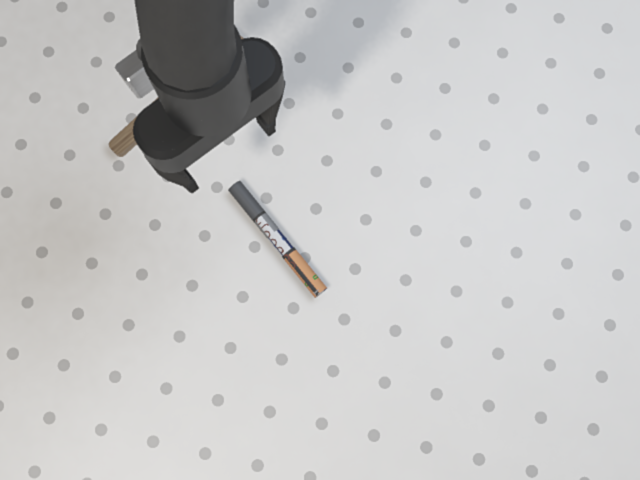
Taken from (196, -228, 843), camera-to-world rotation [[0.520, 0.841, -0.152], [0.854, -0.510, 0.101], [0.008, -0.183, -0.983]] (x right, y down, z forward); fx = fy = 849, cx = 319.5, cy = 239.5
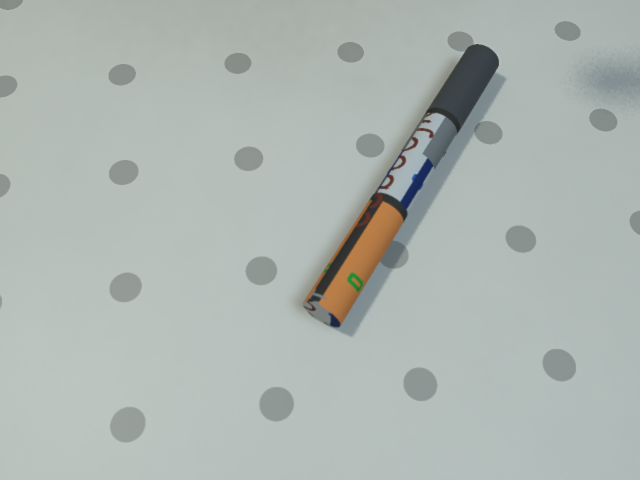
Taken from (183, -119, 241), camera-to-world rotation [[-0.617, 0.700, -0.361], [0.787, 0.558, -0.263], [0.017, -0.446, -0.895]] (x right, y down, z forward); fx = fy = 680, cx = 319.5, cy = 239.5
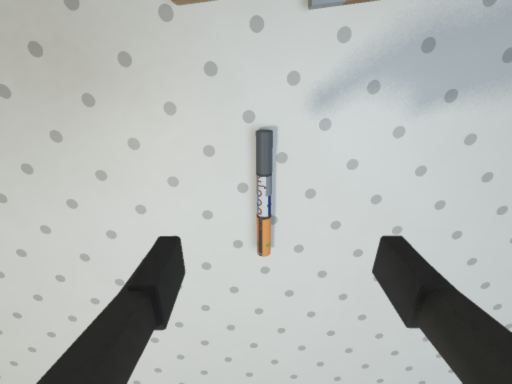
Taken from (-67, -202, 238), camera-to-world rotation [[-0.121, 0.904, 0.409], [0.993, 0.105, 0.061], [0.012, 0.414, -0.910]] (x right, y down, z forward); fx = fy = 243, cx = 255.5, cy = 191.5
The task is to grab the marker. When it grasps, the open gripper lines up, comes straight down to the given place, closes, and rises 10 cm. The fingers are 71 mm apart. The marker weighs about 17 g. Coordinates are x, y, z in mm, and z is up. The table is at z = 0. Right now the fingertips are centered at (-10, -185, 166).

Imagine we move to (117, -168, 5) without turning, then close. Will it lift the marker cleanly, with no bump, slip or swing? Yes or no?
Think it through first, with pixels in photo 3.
Open fingertips: (233, 253) and (292, 253)
Their height above the table: 5 mm
Way in: clear.
The fingers overlap it by 11 mm from their tips.
Width at the pads: 15 mm
Once gripped, the pads press on it head-on.
Weight: about 17 g
Center of mass: (264, 198), 70 mm horizontally from the middle of where it's gripped
The pads can hold that.
Answer: Yes

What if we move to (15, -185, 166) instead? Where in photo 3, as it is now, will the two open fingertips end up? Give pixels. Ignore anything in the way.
(183, 303) and (356, 302)

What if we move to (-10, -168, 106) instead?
(238, 192) and (357, 192)

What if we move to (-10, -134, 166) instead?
(319, 267) and (503, 266)

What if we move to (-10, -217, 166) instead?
(94, 246) and (291, 245)

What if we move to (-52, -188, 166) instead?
(174, 139) and (412, 139)

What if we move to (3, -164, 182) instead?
(235, 323) and (446, 321)

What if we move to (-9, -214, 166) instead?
(102, 249) and (297, 248)
